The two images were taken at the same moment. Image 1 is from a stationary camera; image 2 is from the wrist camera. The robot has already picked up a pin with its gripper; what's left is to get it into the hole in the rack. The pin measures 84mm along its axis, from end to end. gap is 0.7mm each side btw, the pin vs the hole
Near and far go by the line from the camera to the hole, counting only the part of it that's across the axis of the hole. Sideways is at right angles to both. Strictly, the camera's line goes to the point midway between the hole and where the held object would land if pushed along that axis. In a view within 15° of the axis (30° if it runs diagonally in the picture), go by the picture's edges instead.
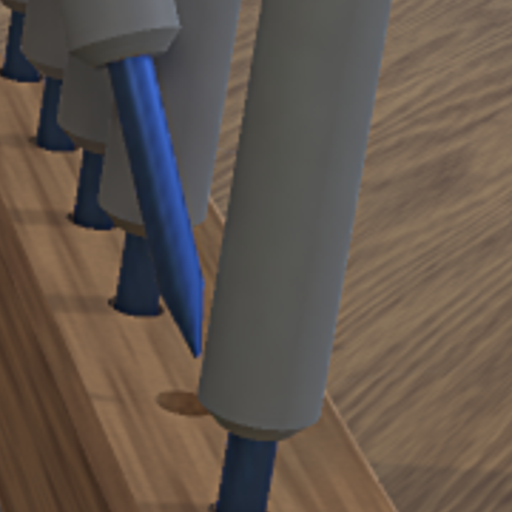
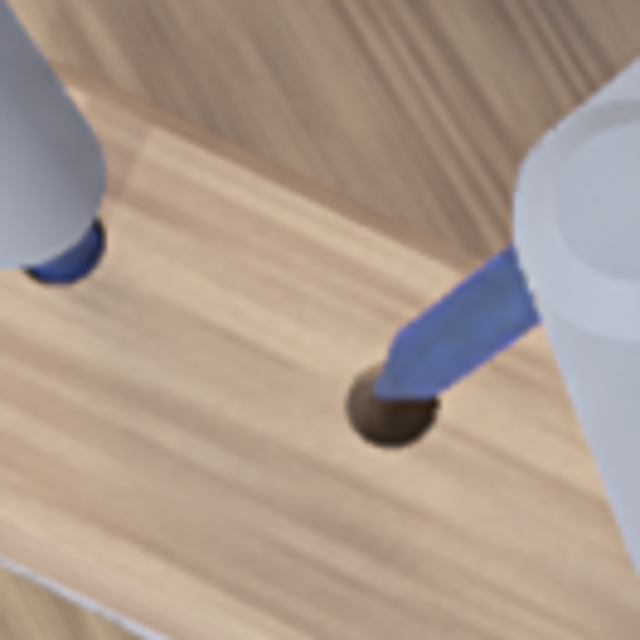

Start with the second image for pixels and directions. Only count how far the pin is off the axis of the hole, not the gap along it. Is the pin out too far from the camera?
No
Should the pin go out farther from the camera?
Yes
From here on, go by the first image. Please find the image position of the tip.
x=197, y=357
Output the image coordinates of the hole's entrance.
x=184, y=403
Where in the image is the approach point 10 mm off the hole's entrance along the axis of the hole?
x=200, y=307
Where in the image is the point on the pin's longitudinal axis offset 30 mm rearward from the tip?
x=127, y=53
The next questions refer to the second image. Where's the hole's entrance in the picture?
x=392, y=404
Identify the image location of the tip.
x=379, y=392
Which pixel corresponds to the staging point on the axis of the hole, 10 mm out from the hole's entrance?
x=364, y=354
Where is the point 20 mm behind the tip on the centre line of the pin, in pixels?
x=520, y=288
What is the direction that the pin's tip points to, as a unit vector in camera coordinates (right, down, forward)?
[-0.53, 0.25, 0.81]
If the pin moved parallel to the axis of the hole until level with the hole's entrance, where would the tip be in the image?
x=392, y=415
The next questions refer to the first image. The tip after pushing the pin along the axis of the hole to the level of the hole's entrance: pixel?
x=190, y=402
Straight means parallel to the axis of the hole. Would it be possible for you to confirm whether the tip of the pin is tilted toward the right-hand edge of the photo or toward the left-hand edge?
It is tilted toward the right-hand edge.
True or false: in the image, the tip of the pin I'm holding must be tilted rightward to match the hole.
False
